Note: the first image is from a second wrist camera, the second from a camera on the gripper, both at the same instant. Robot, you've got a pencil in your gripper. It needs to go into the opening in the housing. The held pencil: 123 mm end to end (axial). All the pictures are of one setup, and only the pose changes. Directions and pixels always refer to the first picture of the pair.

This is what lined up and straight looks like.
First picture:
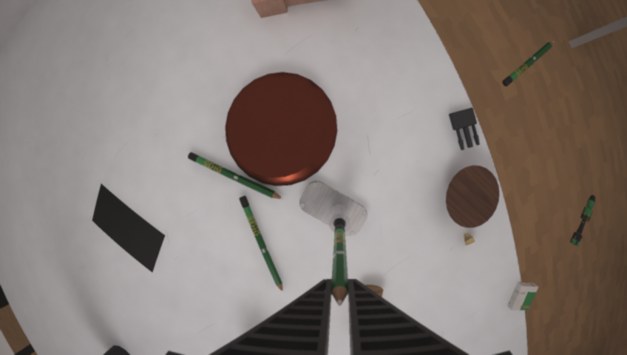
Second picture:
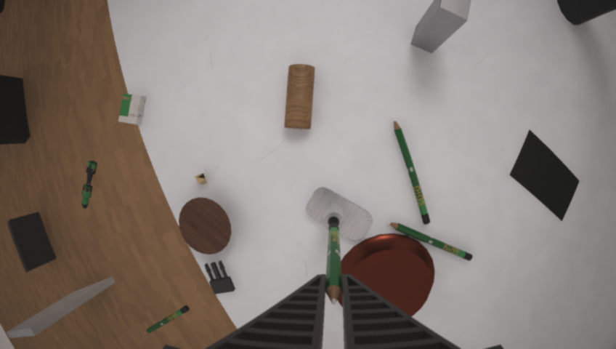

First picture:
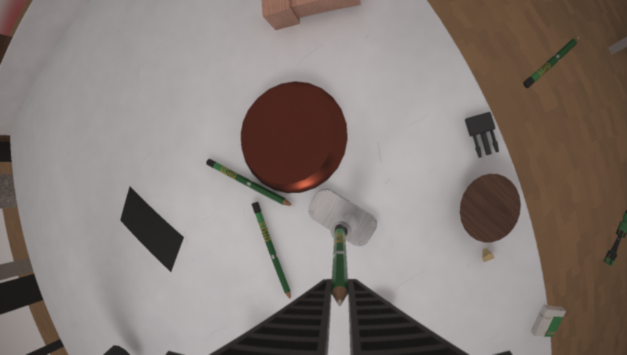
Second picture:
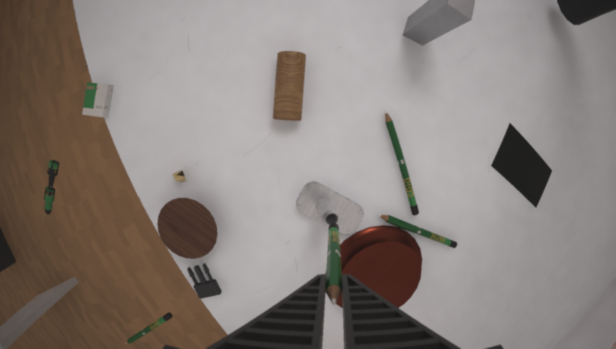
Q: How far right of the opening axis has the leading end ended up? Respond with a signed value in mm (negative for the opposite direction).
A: -0.2

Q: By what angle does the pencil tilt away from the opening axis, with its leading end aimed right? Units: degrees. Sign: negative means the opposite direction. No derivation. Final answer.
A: -10

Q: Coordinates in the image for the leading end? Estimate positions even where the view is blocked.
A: (339, 228)

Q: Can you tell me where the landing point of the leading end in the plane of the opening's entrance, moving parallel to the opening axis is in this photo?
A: (341, 226)

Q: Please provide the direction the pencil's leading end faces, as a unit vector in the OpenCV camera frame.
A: [0.09, -0.10, 0.99]
